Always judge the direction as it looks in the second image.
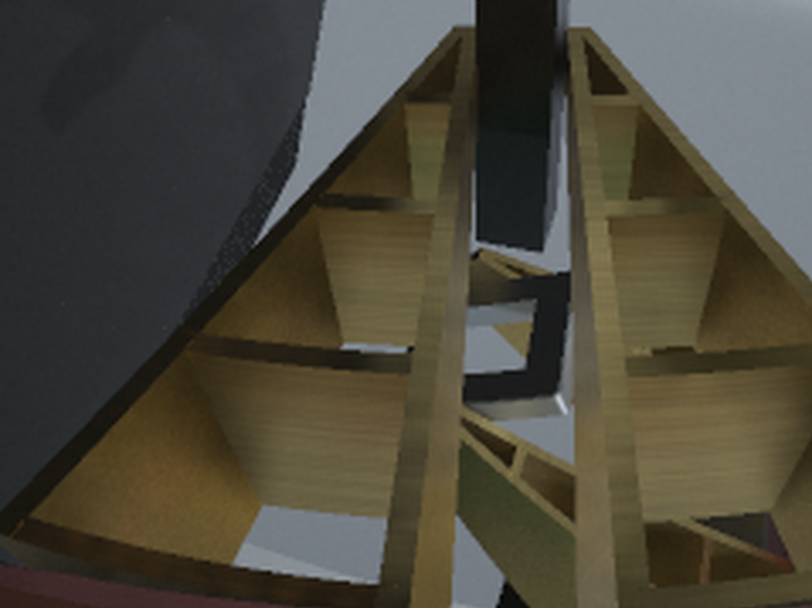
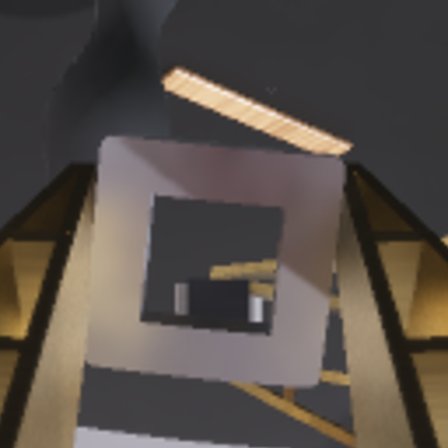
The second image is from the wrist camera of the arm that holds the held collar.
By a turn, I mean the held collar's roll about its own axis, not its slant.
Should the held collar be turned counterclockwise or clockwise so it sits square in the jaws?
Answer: counterclockwise
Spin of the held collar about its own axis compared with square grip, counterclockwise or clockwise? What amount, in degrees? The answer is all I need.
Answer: 5.6° clockwise
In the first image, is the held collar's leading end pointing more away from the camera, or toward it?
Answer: toward
